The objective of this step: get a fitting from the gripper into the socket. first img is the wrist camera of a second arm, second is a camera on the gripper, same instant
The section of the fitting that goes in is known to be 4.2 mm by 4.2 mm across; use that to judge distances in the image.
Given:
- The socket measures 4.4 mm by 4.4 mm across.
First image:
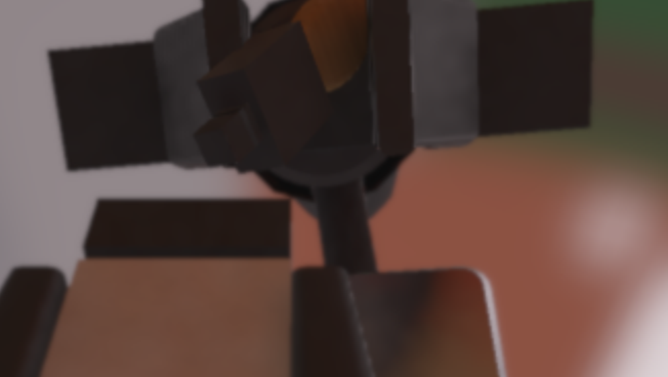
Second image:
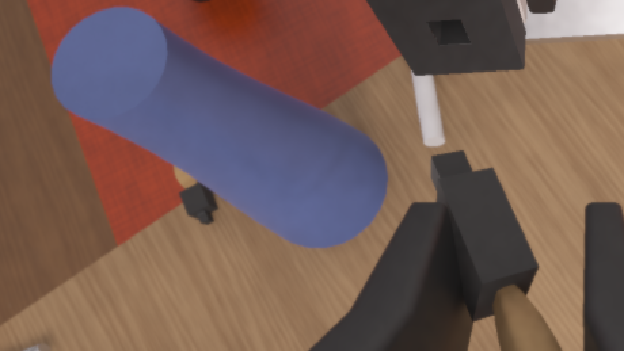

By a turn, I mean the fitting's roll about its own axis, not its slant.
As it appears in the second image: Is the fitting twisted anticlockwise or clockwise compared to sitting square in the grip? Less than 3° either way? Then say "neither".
Clockwise
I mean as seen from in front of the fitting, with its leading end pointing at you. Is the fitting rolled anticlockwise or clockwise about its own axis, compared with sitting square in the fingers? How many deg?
18° anticlockwise
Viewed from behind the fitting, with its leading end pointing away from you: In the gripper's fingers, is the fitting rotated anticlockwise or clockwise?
Clockwise
